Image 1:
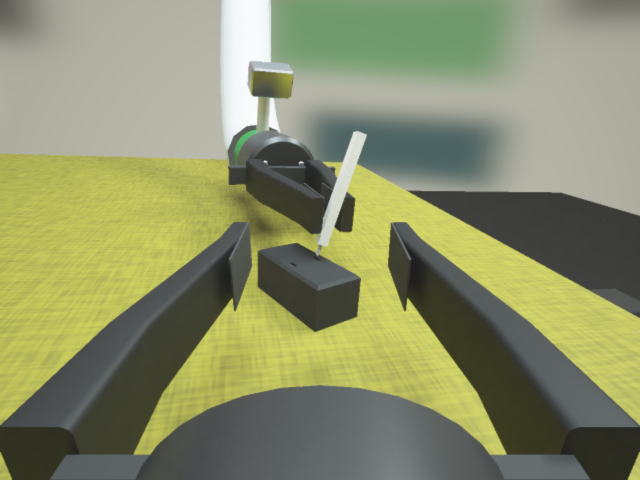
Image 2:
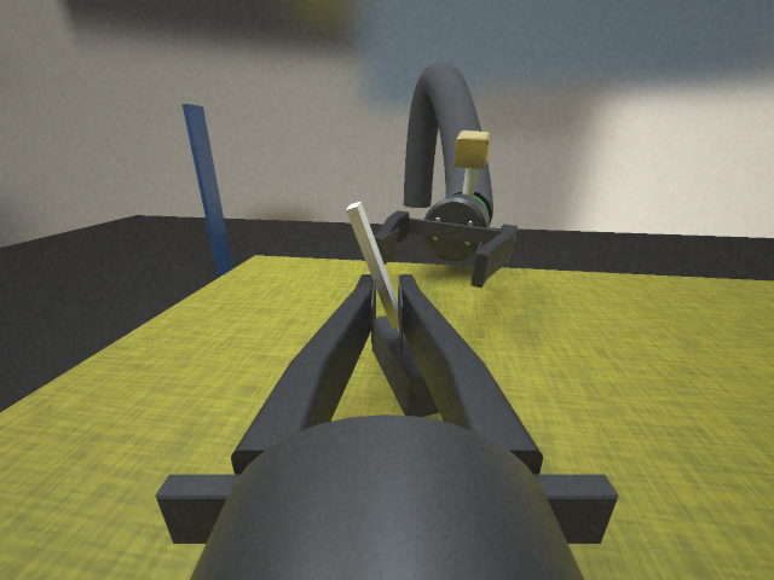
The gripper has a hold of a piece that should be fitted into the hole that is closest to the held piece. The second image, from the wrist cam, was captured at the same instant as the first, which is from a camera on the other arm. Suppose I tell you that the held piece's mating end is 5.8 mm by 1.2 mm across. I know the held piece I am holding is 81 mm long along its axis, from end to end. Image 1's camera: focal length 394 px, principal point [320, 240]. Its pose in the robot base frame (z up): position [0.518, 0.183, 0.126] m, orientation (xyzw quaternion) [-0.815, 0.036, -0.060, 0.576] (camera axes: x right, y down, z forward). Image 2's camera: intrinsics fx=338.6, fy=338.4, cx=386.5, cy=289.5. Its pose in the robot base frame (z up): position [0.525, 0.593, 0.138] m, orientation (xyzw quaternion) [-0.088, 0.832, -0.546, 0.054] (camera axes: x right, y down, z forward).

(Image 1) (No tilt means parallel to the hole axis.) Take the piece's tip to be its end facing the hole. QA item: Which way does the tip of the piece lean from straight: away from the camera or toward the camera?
The tip leans 10° toward the camera.

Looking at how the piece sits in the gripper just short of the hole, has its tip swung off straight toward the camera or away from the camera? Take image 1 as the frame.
Its tip has swung 10° toward the camera.

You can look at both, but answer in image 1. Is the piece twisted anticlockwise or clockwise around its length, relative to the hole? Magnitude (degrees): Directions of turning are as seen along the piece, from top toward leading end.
Can't tell exactly from this view: somewhere between 69° clockwise and 19° clockwise. A closer look or another angle would help.

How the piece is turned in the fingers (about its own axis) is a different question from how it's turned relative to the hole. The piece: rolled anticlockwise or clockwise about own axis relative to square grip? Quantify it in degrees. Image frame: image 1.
Hard to tell from this view: somewhere between 33° clockwise and 17° anticlockwise. I'd look again from closer, or from another side.

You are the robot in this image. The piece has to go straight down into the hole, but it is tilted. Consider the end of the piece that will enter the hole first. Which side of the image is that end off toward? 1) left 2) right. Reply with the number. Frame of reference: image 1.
1
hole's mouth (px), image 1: [316, 258]
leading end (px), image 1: [317, 254]
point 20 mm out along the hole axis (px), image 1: [318, 229]
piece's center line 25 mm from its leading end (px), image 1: [330, 218]
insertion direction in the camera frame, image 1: [-0.06, 0.94, 0.33]
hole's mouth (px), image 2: [400, 340]
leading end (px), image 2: [401, 333]
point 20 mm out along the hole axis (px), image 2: [401, 310]
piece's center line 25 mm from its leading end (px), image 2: [388, 299]
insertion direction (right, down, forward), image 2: [-0.01, 0.92, 0.40]
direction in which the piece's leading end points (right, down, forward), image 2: [0.31, 0.84, 0.44]
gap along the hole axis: 3.7 mm
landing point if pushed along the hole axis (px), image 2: [401, 338]
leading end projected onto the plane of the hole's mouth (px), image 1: [316, 260]
